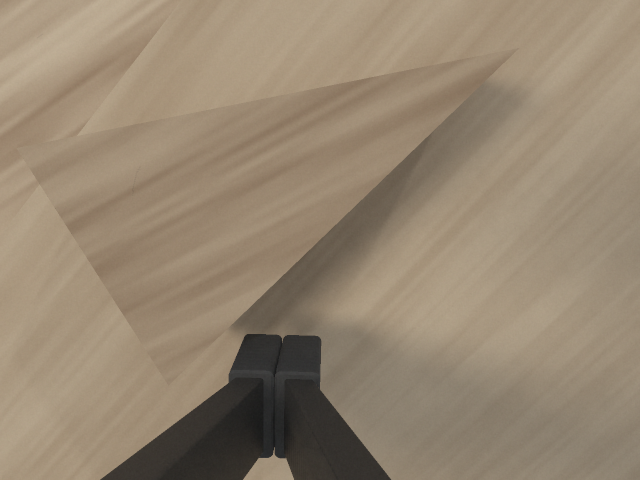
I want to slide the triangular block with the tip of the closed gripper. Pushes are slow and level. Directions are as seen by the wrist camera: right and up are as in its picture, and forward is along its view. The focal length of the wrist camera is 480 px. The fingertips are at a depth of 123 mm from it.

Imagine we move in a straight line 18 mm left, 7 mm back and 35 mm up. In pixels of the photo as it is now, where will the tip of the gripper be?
[206, 234]

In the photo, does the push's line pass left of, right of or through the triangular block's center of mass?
Left of it

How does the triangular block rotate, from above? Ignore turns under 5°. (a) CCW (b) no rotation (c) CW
c

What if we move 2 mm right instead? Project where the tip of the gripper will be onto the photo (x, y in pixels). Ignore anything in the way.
[290, 372]

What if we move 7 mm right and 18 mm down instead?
[308, 441]
